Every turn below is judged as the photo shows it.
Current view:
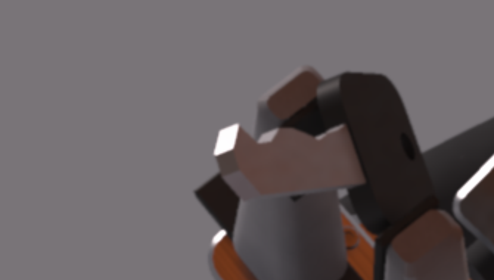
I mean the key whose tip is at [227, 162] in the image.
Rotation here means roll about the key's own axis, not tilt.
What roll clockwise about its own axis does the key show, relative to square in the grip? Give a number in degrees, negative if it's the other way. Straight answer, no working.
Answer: 24
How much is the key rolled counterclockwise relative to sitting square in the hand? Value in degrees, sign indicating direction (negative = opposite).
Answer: -24
